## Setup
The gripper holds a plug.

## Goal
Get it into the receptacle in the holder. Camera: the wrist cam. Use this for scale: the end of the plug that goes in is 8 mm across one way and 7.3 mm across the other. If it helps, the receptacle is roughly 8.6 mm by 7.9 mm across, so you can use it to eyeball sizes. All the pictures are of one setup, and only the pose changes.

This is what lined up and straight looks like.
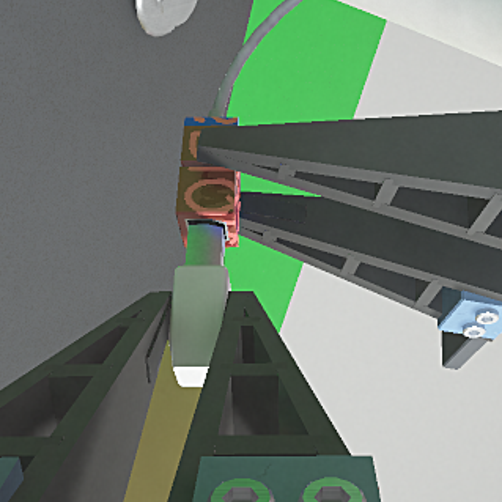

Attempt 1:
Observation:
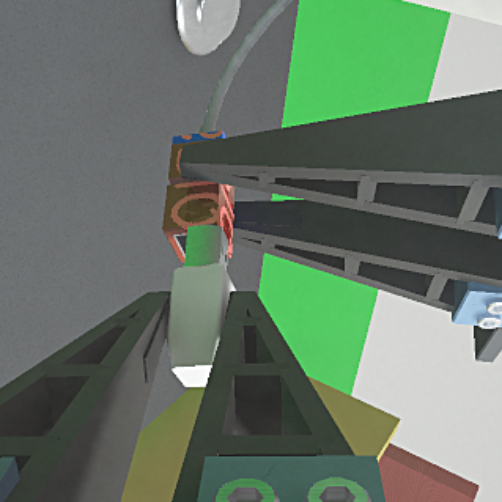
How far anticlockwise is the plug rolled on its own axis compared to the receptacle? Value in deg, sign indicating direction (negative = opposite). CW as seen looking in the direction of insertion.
+0.6
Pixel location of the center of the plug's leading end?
[209, 234]
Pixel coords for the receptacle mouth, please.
[197, 245]
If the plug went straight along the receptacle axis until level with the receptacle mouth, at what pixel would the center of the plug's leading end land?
[209, 234]

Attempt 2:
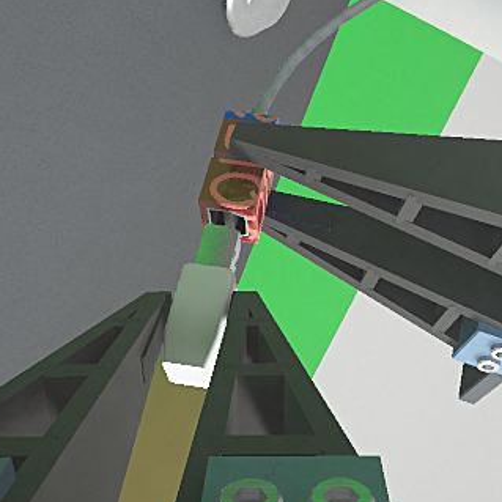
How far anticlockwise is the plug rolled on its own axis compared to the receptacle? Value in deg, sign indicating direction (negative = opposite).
0.0
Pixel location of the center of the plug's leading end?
[224, 235]
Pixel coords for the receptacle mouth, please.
[228, 223]
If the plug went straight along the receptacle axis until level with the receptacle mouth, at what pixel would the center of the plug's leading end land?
[227, 223]

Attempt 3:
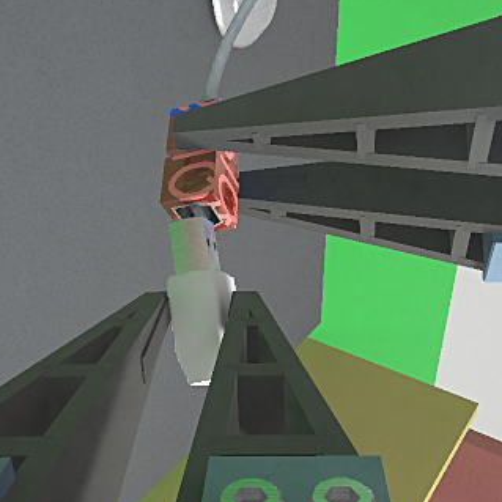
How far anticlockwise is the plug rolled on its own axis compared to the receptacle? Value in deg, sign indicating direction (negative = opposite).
+1.2
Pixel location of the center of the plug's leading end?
[192, 222]
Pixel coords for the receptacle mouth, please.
[199, 216]
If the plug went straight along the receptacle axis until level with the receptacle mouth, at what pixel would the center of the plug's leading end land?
[193, 208]

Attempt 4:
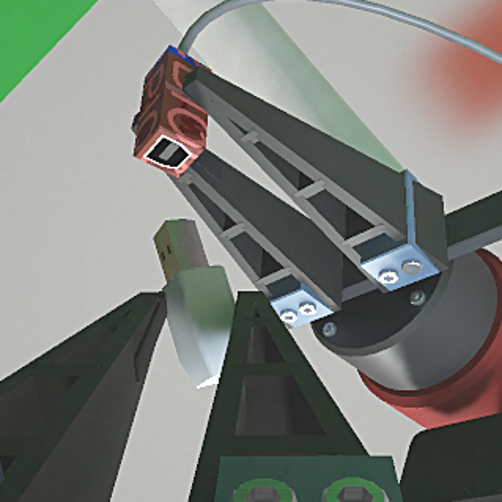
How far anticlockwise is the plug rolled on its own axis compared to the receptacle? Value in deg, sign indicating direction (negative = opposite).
+11.4
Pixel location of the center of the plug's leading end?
[174, 226]
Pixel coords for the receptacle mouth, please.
[168, 153]
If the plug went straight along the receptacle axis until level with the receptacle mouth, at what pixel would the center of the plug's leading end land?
[183, 135]

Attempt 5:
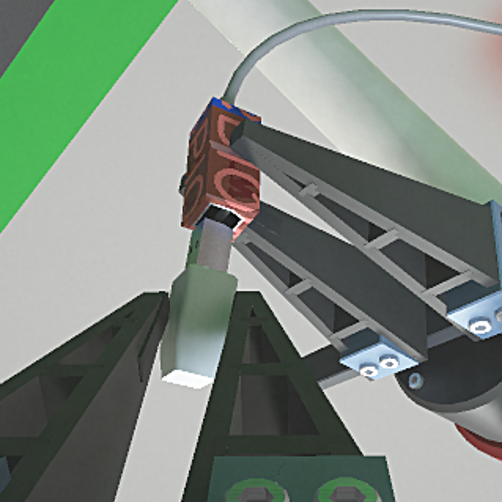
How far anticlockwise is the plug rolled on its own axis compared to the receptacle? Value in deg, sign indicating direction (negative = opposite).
+2.1
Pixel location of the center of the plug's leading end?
[213, 229]
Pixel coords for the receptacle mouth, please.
[219, 220]
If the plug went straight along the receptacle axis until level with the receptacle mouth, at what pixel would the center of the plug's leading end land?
[213, 226]

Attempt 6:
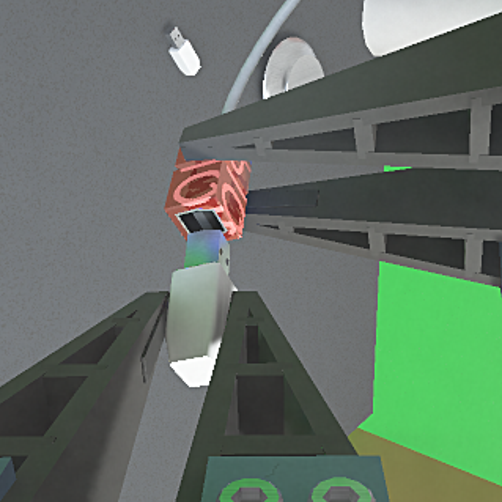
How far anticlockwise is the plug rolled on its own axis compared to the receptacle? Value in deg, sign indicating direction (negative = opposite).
-3.2
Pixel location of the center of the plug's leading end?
[210, 241]
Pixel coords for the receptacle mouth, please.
[203, 224]
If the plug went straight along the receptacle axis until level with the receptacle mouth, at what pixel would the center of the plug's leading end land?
[210, 238]

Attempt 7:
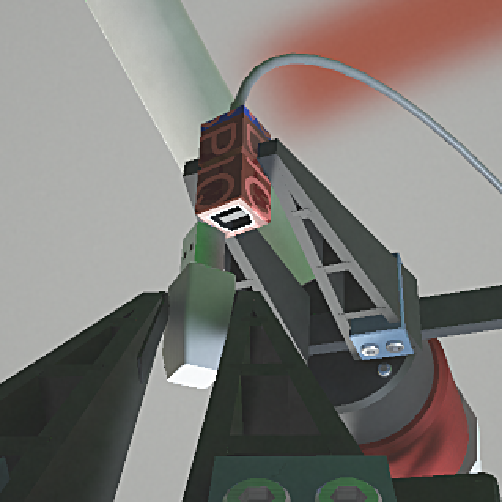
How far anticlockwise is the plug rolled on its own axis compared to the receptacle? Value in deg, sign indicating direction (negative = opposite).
+28.8
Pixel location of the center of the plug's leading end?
[205, 234]
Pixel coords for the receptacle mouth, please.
[232, 219]
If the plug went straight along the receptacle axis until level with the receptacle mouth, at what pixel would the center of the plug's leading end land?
[207, 200]
